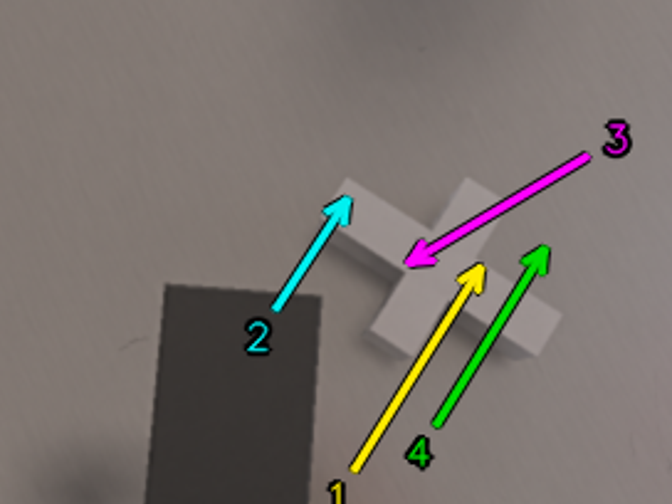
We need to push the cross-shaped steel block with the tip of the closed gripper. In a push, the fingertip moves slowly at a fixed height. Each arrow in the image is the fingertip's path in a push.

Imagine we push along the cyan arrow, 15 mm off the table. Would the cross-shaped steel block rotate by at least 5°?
Yes
